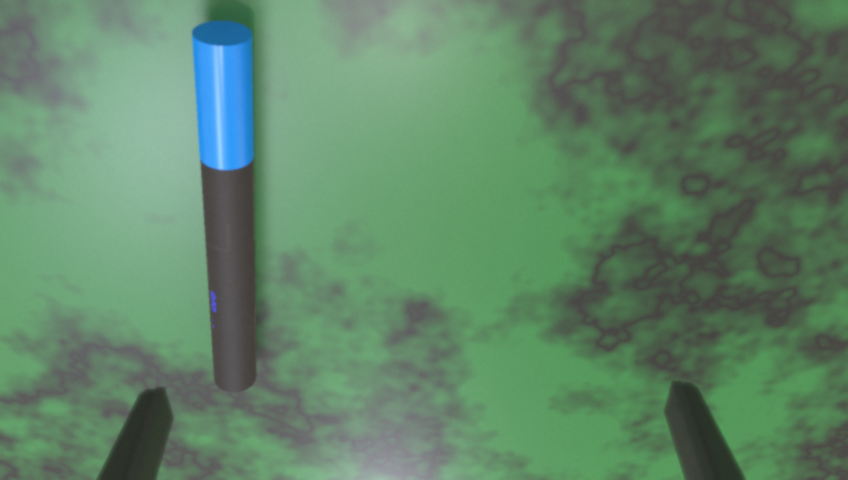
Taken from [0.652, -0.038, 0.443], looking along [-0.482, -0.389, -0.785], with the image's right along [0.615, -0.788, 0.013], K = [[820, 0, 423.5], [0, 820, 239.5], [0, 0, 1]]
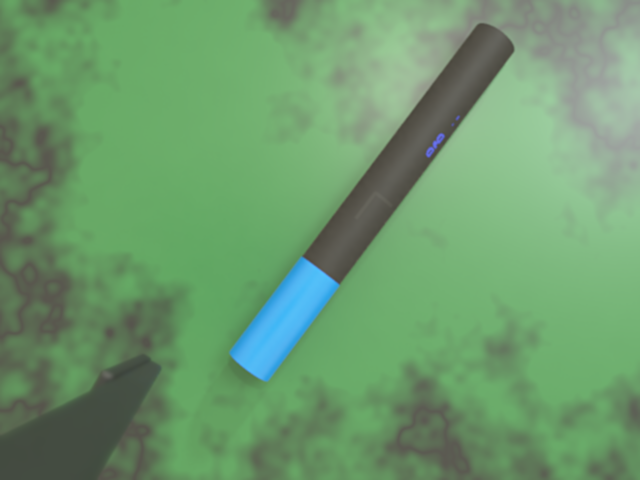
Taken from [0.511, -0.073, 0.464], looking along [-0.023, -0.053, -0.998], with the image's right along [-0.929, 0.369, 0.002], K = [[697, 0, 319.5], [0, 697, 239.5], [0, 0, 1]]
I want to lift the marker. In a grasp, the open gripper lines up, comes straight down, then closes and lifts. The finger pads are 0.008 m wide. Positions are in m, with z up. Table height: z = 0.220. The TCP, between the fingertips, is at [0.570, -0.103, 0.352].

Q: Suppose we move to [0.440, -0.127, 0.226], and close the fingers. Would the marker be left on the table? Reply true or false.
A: false
